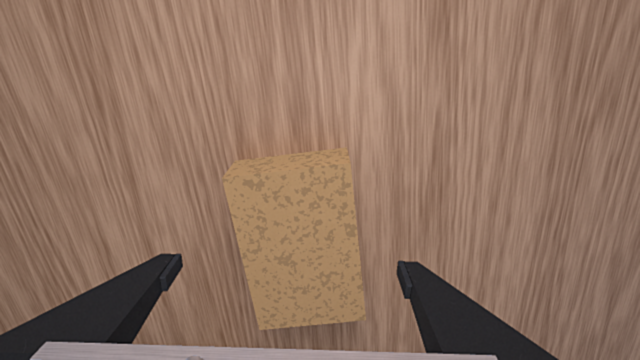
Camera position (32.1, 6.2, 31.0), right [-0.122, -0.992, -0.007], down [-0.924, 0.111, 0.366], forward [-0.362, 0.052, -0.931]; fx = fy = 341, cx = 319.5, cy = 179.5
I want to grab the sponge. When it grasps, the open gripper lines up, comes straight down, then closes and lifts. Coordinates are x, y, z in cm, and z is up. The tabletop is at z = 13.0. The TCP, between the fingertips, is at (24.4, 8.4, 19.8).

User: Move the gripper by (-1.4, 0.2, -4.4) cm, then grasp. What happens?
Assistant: It's held firmly, and lifts cleanly.

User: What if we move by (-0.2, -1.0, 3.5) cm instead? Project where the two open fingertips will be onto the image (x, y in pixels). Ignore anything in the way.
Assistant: (174, 330) and (455, 339)

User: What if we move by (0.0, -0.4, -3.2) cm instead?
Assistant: (216, 219) and (391, 225)

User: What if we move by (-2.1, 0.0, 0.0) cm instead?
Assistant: (196, 302) and (398, 308)
